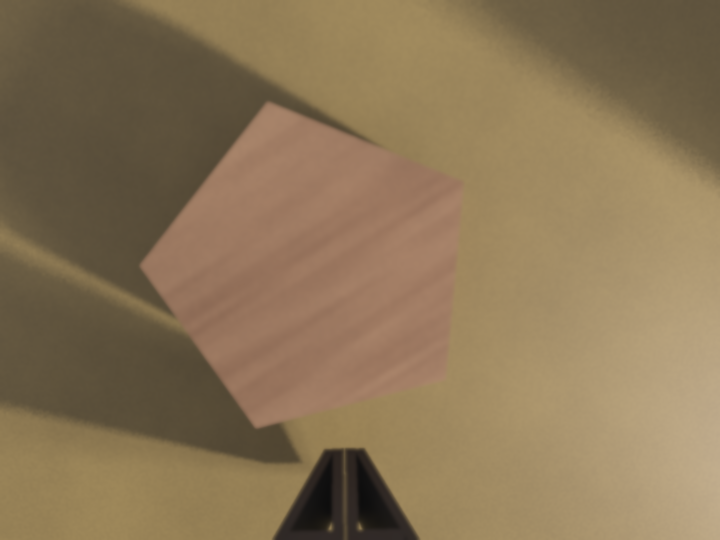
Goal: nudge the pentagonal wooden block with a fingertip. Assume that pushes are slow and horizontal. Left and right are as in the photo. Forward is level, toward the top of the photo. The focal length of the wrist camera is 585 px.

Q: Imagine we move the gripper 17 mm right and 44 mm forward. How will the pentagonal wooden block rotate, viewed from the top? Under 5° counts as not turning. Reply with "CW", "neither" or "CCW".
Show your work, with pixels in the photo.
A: The push goes from (344, 481) to (433, 262).
In the photo, it goes mostly up.
The center of mass is at (318, 261).
The push's line passes right of the center of mass.
Pushing up, right of the center of mass, turns it counterclockwise.
Answer: CCW
